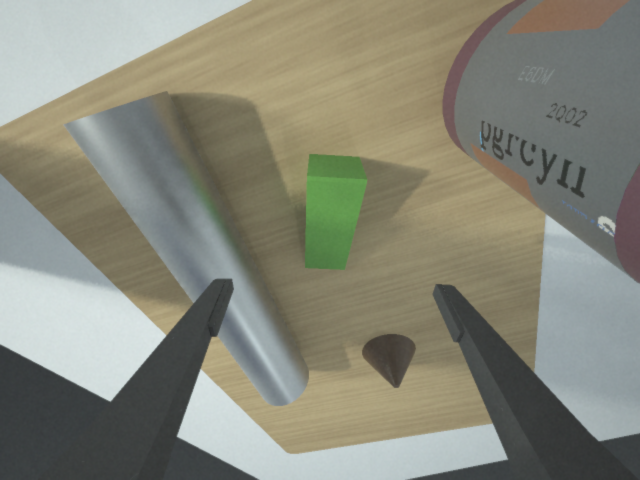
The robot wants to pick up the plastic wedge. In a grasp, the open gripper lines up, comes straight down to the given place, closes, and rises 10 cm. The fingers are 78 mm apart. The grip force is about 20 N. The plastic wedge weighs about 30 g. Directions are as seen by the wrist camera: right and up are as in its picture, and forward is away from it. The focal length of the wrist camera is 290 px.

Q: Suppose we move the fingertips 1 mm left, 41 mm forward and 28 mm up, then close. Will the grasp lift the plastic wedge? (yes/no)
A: yes
